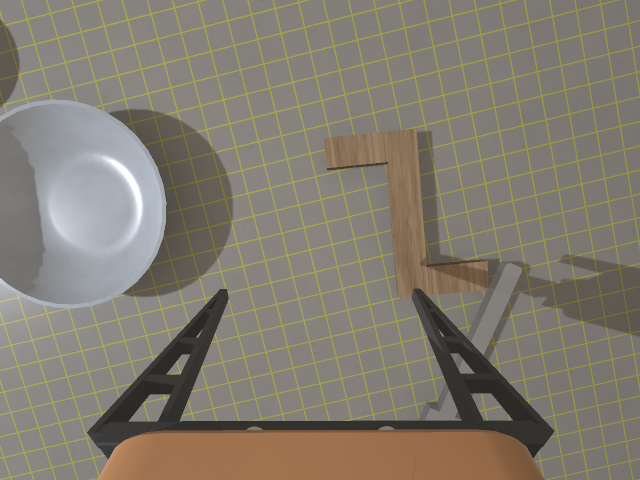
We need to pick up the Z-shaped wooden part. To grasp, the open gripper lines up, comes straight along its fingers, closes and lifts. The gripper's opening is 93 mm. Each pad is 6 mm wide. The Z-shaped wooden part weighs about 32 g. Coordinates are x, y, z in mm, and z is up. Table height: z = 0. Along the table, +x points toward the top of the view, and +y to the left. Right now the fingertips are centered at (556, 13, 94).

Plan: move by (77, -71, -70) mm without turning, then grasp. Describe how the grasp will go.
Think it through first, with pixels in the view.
Open fingertips: (353, 165) and (480, 164)
Their height above the table: 24 mm
Way in: clear.
Between the pads: nothing. They close 14 mm short of it.
Answer: The fingers miss it, and close on air.

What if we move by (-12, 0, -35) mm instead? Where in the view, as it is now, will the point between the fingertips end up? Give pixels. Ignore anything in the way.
(320, 298)

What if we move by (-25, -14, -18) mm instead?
(345, 329)
